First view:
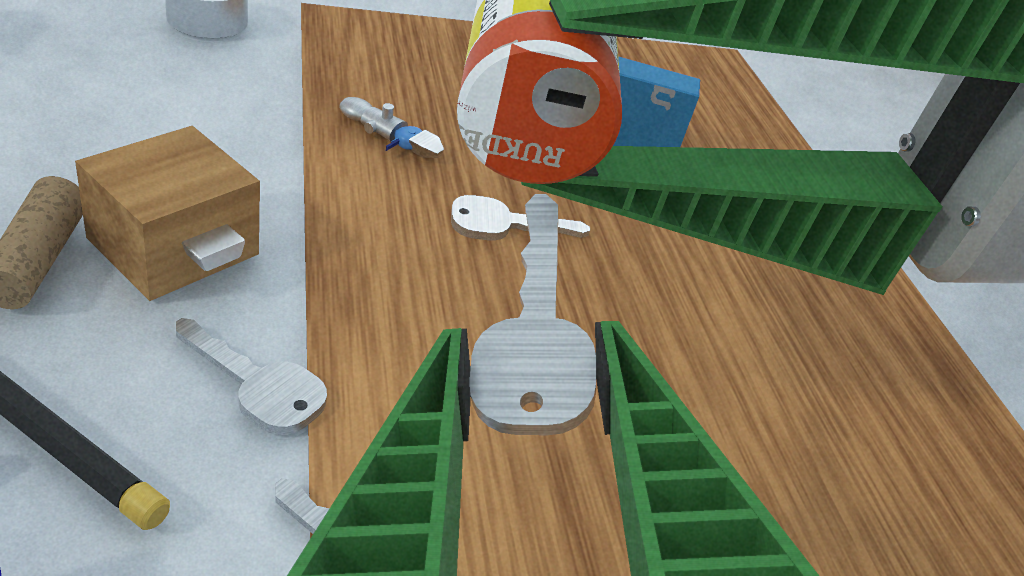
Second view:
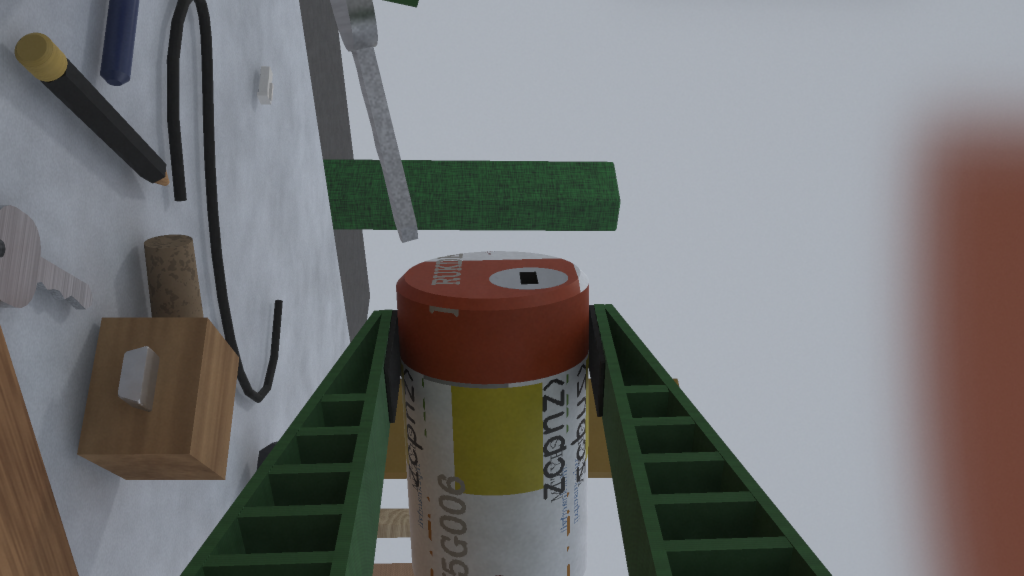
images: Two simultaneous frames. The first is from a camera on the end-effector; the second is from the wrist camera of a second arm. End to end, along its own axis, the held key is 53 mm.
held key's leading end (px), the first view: [540, 198]
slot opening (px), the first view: [565, 98]
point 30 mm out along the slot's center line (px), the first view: [564, 188]
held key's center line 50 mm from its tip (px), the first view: [531, 412]
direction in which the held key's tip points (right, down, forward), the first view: [0.05, -0.80, 0.60]
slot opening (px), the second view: [528, 278]
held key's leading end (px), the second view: [409, 239]
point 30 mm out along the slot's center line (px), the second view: [526, 97]
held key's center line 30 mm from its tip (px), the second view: [364, 57]
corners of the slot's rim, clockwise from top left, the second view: [519, 272], [536, 271], [538, 284], [520, 284]
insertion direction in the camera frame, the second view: [0.02, 0.96, 0.28]
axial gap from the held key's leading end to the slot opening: 7 mm
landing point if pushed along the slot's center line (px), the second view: [411, 280]
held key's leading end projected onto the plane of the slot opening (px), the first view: [541, 178]
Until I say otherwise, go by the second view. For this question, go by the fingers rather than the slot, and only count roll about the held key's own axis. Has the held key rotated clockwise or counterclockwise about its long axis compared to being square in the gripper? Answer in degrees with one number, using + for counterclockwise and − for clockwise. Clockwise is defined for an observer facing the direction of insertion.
1.3
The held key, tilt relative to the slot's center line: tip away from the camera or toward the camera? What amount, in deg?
away, 2.1 degrees
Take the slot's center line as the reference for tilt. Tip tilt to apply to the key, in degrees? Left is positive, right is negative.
+10.5°
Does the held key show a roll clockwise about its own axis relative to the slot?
no
